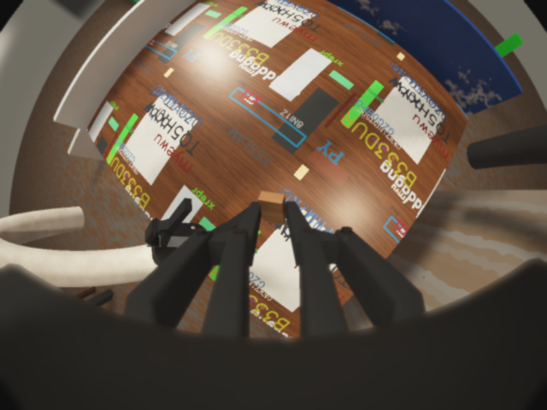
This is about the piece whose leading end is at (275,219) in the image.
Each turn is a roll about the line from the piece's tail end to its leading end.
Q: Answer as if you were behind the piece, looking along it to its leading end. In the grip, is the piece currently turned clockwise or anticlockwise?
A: clockwise
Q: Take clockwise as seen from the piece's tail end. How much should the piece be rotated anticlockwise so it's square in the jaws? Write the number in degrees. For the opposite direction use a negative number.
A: 16
